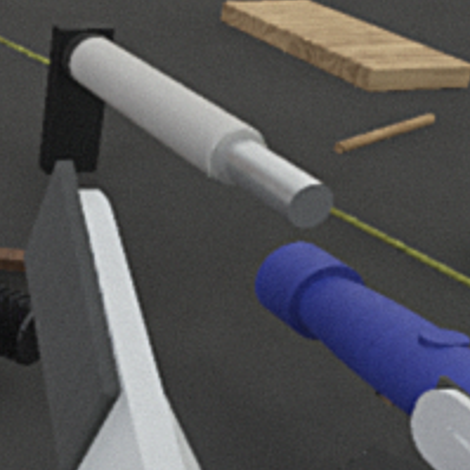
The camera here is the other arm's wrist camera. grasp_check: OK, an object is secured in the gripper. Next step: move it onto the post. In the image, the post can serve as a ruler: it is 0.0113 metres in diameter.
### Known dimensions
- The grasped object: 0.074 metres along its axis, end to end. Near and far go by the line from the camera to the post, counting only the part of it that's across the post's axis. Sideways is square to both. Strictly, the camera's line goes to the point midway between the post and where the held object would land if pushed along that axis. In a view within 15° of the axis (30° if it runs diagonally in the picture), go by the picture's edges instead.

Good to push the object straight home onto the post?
No. Tilt the object's back end 2° toward the bottom of the picture and 2° further from the camera, pivoting on its leading end. Shift the object 1.55 cm toward the top of the picture and 0.14 cm further from the camera. Then slide it straight on.
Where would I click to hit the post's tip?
(310, 206)
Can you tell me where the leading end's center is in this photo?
(291, 277)
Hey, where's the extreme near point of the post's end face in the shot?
(295, 194)
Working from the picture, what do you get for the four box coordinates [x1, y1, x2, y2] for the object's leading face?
[254, 242, 327, 312]
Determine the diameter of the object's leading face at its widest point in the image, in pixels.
81
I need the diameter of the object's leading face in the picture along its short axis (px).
63
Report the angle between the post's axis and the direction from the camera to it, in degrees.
40
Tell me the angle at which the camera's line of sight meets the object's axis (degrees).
39
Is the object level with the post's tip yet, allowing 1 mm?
No
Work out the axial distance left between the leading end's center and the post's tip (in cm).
1.27
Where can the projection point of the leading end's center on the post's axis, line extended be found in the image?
(342, 227)
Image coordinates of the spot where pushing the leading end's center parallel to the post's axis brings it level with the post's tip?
(261, 254)
